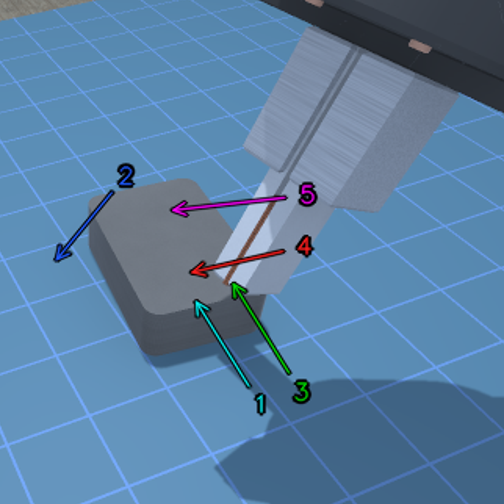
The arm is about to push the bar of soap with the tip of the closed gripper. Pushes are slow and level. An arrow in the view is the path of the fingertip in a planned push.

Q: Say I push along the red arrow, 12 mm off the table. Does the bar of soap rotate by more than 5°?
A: Yes
